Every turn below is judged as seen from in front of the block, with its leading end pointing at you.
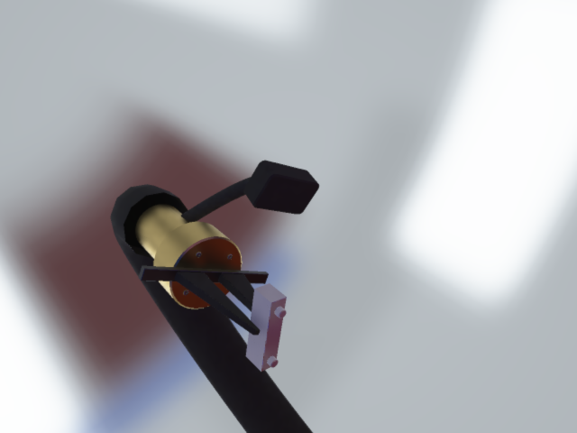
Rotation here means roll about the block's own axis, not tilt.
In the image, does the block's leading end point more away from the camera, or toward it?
Toward

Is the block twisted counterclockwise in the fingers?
Yes
